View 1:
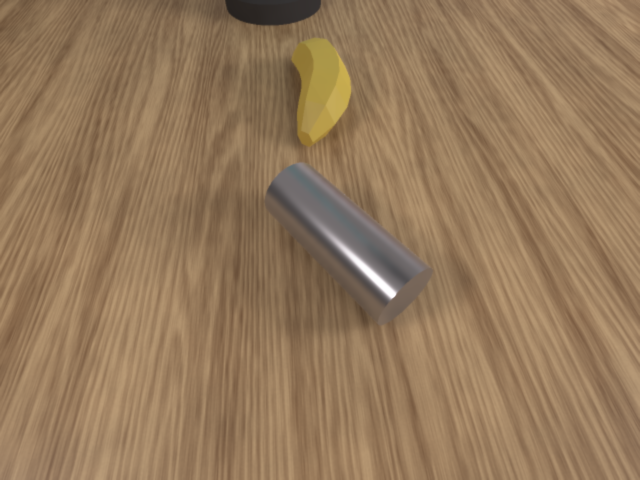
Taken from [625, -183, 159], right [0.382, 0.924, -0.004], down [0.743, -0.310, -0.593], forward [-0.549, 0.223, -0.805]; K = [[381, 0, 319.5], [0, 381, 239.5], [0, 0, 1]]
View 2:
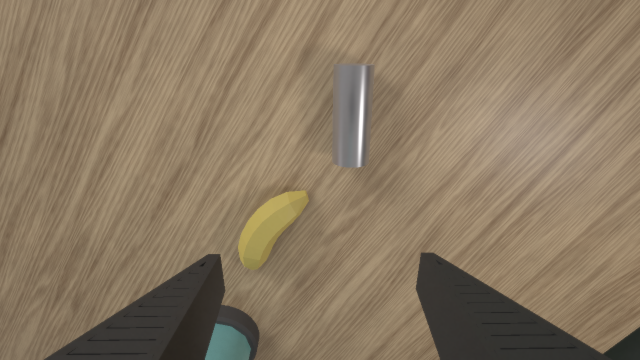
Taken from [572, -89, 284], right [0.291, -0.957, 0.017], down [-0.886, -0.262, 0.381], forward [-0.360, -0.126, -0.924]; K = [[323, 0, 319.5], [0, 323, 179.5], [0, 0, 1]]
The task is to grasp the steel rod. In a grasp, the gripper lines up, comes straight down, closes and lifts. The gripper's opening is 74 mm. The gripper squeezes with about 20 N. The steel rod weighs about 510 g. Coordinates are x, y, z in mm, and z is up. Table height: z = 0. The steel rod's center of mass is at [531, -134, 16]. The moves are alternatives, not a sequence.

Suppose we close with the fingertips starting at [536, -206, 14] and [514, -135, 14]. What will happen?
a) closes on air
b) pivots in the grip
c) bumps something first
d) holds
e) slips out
c

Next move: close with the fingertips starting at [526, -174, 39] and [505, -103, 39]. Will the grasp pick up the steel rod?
No.

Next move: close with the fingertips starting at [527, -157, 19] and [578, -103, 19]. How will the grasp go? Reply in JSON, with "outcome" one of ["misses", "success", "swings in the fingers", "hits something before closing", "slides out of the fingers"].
{"outcome": "hits something before closing"}

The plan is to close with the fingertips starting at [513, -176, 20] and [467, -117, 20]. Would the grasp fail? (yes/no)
yes

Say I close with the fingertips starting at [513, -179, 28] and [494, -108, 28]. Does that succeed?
No.

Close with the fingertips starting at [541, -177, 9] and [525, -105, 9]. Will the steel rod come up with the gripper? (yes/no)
yes

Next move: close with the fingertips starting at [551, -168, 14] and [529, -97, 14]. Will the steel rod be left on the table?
No

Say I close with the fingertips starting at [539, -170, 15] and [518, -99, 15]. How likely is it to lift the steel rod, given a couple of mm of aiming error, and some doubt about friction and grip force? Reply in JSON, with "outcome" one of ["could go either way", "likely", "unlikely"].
{"outcome": "likely"}
